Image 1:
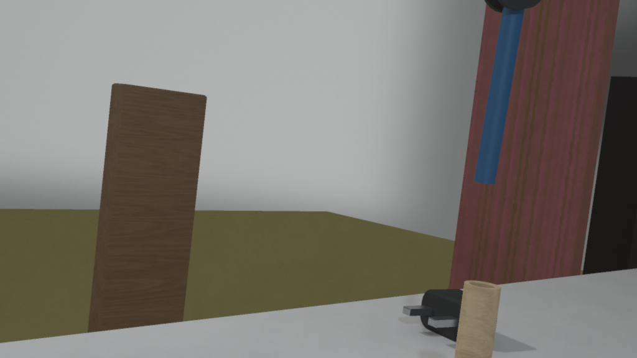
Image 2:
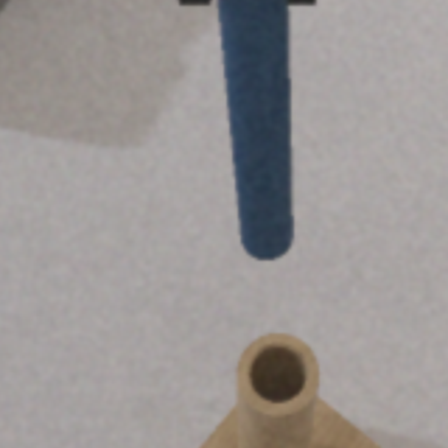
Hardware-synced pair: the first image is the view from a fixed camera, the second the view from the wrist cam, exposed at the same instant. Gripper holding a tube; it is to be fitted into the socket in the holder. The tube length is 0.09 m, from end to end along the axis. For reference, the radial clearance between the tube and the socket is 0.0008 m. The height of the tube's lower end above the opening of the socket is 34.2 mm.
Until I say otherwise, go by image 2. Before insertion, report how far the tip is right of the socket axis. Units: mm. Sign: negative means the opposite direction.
-2.3
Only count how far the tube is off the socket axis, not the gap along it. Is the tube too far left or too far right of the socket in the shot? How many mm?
Left, 2.3 mm
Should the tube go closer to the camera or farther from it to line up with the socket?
Closer
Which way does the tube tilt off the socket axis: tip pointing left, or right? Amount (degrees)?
right, 2°
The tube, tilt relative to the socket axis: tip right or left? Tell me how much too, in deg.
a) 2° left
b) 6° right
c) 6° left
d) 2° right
d
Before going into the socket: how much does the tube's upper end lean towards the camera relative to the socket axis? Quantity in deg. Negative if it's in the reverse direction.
+1
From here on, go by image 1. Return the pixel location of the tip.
(484, 182)
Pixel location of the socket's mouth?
(482, 284)
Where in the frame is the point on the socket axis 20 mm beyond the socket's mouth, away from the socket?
(490, 225)
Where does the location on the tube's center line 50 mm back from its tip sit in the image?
(510, 29)
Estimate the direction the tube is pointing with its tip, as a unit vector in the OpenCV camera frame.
[-0.14, 0.98, 0.10]
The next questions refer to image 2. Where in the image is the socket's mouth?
(278, 373)
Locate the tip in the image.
(267, 235)
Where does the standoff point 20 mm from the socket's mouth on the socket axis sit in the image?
(281, 318)
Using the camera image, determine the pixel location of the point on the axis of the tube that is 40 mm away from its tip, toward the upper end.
(256, 66)
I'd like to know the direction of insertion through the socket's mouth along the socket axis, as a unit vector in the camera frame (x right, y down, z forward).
[-0.04, 0.63, 0.77]
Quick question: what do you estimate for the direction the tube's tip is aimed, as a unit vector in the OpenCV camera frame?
[0.00, 0.62, 0.79]
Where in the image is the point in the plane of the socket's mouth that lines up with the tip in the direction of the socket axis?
(263, 339)
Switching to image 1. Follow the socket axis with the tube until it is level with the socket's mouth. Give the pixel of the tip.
(470, 284)
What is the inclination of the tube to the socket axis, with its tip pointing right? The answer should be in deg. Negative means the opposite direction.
-2
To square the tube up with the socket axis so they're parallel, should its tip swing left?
no
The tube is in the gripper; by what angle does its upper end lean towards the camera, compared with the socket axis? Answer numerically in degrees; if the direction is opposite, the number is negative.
+2
